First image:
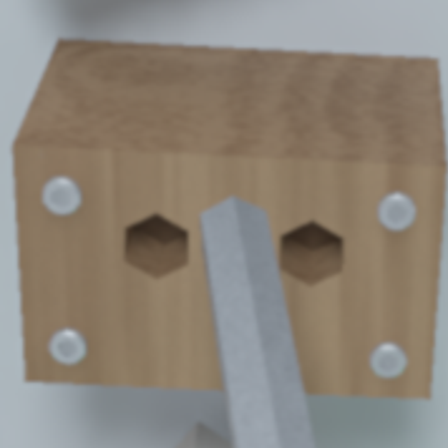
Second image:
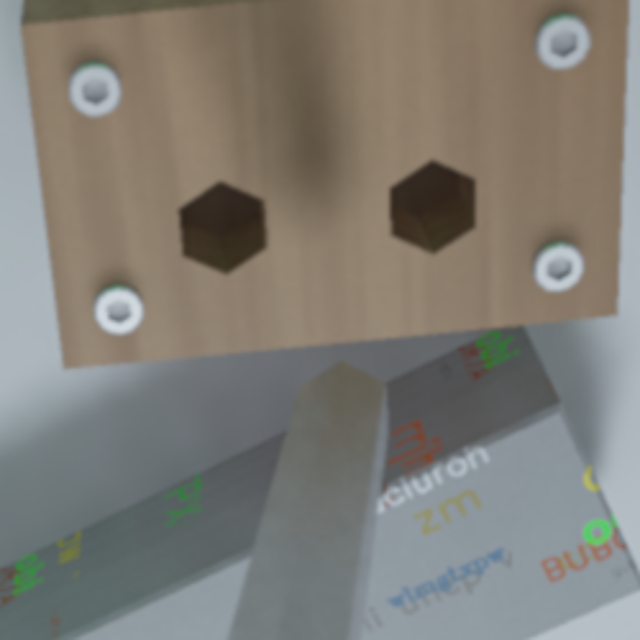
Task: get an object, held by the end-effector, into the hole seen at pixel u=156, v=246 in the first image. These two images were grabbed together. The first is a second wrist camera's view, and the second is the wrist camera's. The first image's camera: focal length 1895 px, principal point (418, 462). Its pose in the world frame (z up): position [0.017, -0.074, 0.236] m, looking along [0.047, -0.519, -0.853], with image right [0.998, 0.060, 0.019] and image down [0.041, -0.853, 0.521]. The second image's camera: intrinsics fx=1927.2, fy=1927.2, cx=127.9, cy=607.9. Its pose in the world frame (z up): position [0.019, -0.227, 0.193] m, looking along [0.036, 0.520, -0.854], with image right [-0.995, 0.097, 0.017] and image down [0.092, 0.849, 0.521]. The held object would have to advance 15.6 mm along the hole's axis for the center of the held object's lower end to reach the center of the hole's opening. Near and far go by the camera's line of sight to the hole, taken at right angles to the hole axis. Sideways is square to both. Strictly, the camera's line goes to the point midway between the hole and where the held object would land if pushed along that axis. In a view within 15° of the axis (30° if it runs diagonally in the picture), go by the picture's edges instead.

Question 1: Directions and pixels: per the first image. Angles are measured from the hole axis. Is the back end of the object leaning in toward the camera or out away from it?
away
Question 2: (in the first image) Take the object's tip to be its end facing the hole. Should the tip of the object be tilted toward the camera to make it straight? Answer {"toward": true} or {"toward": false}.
{"toward": false}
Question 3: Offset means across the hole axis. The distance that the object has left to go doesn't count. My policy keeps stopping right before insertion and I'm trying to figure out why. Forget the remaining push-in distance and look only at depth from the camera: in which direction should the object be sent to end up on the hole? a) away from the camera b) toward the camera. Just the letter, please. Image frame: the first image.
a
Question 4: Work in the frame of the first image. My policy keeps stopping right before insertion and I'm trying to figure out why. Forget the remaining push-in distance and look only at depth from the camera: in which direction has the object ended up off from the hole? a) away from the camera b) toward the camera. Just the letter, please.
b
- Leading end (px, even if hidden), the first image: (233, 225)
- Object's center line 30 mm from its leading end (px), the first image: (265, 403)
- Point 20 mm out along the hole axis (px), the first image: (138, 326)
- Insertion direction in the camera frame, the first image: [-0.02, -0.52, 0.85]
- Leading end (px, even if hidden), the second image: (344, 406)
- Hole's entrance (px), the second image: (433, 207)
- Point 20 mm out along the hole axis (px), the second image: (473, 298)
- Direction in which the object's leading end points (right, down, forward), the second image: [0.16, -0.39, 0.91]
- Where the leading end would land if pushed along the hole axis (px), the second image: (324, 329)
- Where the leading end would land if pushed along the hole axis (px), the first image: (241, 168)
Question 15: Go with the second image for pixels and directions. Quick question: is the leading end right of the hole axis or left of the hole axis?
Left
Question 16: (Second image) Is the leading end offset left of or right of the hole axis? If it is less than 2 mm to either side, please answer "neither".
Left
